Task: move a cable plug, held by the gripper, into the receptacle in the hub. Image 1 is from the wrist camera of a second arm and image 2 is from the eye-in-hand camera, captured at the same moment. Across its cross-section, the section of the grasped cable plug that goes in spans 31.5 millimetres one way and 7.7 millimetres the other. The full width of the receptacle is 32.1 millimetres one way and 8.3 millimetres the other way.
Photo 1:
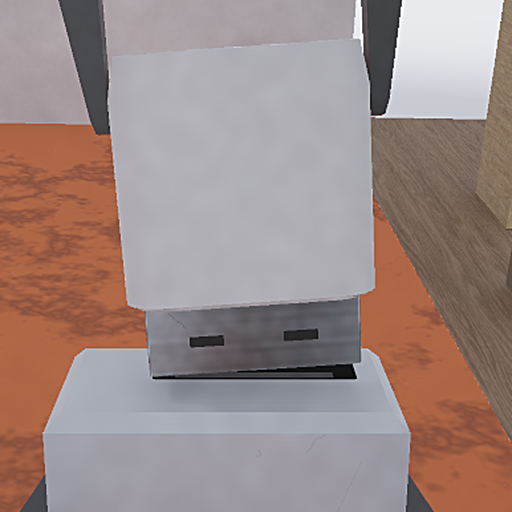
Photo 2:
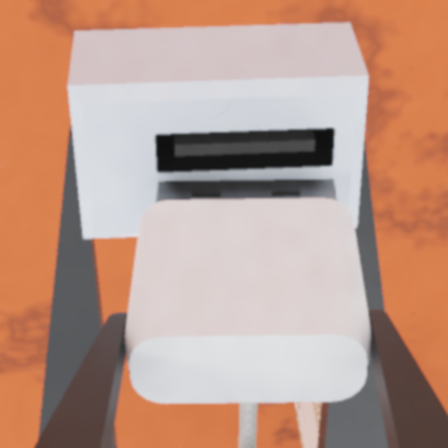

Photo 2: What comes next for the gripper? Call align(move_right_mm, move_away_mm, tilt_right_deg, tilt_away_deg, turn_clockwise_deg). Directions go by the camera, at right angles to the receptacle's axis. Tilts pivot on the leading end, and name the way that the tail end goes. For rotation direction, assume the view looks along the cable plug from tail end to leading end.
align(1.0, -7.4, 4, 2, 1)
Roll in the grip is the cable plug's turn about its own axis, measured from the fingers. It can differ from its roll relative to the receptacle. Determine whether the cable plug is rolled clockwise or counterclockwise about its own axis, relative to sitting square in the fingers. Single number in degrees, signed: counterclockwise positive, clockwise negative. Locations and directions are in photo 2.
0
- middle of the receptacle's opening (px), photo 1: (254, 370)
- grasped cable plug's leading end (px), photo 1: (254, 362)
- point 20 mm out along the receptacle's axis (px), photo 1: (255, 247)
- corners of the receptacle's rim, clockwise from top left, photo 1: (155, 361), (351, 361), (357, 379), (152, 379)
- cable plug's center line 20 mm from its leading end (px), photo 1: (246, 232)
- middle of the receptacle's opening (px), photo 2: (245, 150)
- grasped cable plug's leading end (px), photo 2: (246, 197)
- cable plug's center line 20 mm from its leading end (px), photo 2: (247, 263)
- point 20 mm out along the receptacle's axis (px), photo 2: (254, 215)
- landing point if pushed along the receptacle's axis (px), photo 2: (244, 184)
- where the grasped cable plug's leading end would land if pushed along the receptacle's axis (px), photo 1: (254, 387)
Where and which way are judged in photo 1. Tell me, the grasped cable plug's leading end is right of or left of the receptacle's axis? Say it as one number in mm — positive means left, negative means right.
-0.1
